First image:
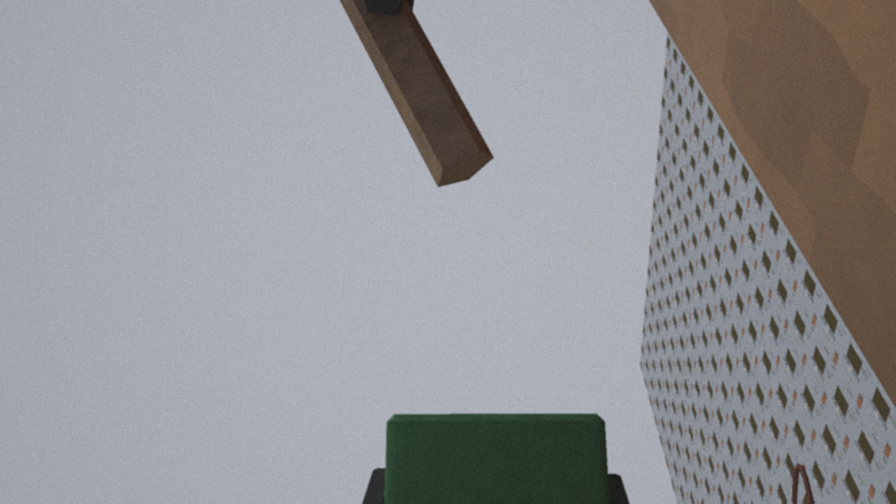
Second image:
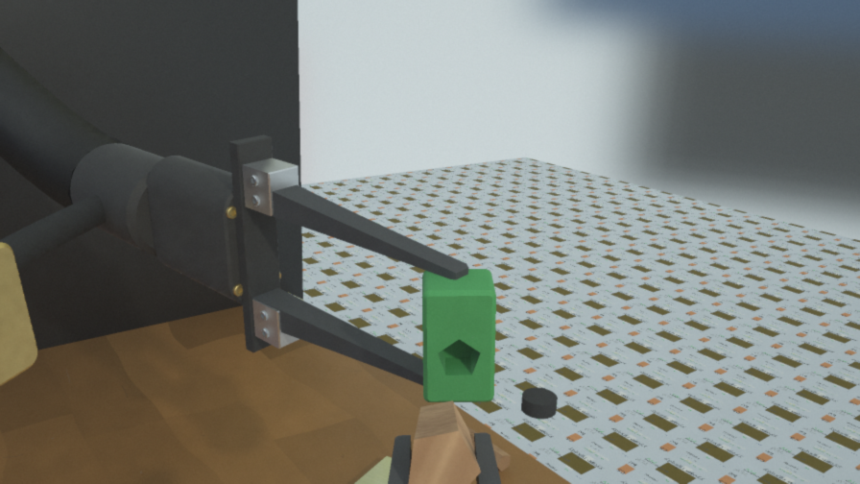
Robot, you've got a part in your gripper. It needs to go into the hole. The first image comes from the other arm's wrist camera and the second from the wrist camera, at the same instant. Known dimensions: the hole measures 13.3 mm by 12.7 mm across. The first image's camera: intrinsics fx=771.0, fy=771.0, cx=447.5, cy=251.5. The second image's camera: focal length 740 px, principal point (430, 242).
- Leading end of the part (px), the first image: (464, 169)
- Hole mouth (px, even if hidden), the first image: (511, 418)
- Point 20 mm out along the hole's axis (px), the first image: (508, 315)
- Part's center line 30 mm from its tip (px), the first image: (401, 51)
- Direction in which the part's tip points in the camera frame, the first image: [0.44, 0.86, -0.27]
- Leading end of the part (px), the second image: (441, 426)
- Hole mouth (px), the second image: (459, 359)
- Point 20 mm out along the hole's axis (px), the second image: (461, 393)
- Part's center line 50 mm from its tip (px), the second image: (442, 465)
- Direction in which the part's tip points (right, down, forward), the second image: [0.01, 0.11, 0.99]
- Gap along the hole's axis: 49 mm
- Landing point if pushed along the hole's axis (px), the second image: (438, 334)
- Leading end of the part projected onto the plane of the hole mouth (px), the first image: (466, 415)

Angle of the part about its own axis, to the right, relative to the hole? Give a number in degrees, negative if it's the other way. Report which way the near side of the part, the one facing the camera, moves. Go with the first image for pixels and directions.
-26

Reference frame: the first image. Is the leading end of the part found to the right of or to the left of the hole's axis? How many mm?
Left, 8 mm

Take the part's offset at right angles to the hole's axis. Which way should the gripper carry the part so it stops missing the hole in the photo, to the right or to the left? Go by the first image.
It should carry it to the right.

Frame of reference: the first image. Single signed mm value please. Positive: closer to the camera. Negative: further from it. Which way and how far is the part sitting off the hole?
7

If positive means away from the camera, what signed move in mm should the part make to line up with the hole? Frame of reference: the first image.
+7 mm

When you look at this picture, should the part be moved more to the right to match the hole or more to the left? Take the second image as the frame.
right

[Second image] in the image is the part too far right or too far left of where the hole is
too far left
